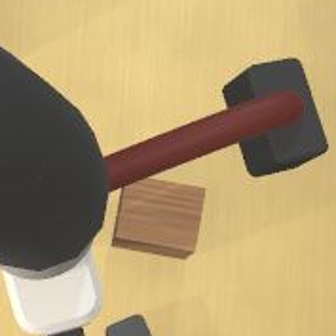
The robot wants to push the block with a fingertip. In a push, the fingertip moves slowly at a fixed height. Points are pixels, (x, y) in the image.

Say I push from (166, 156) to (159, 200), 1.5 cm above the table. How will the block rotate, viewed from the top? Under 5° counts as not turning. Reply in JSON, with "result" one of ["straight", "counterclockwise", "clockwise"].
{"result": "straight"}
